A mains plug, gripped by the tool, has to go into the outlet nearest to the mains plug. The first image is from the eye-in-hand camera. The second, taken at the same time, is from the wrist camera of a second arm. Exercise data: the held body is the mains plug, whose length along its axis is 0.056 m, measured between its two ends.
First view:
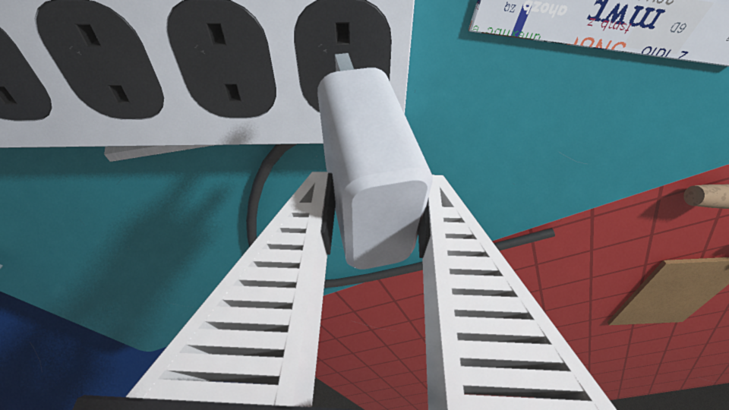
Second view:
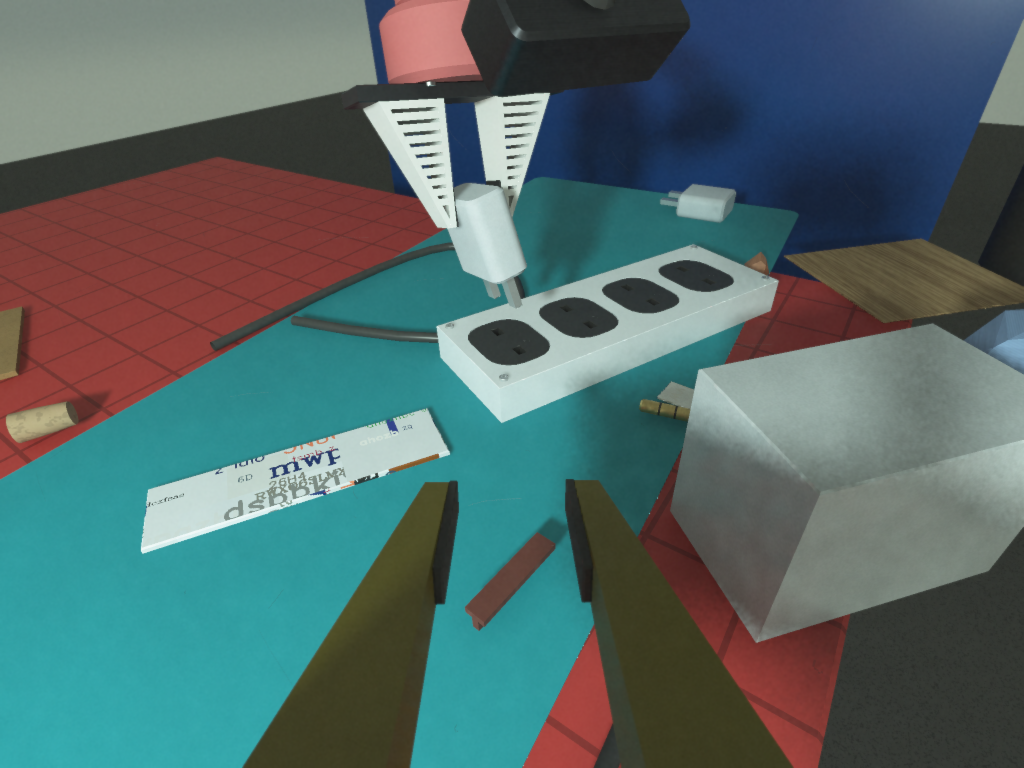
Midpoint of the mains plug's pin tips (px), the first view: (343, 93)
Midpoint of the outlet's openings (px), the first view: (343, 64)
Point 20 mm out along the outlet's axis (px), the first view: (342, 86)
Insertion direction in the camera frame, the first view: [-0.02, -0.68, 0.73]
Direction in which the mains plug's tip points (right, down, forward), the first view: [-0.22, -0.79, 0.58]
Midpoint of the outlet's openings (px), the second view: (508, 340)
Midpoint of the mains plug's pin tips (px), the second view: (505, 301)
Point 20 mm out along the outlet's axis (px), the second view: (506, 306)
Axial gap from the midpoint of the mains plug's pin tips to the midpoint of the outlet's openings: 22.8 mm
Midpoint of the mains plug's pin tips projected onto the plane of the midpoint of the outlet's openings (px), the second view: (507, 339)
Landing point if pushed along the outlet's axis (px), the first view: (344, 67)

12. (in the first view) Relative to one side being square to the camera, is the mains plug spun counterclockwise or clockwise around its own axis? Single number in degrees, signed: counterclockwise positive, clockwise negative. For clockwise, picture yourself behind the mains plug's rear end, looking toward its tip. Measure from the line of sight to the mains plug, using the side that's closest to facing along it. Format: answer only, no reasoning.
-12.5

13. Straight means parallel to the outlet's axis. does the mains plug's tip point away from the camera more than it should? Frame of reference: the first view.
no

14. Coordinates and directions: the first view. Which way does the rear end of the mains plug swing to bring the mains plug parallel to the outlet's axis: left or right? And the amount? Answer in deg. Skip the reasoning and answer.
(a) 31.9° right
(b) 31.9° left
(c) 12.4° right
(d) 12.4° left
d

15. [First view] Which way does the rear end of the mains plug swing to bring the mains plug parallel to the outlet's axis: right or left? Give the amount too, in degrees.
Left, 12.4°

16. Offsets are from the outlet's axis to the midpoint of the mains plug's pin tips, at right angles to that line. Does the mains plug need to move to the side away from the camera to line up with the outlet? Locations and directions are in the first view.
No

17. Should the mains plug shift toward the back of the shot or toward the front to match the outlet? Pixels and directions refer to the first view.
Toward the front

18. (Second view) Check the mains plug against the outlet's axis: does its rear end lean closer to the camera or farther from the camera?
Farther

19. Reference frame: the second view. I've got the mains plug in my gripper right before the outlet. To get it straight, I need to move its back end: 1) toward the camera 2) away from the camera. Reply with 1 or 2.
1

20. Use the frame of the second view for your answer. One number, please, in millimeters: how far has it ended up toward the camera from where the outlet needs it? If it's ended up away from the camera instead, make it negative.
-0.8 mm

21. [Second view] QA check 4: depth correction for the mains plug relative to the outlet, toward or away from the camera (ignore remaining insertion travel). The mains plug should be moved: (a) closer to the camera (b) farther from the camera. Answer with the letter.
a
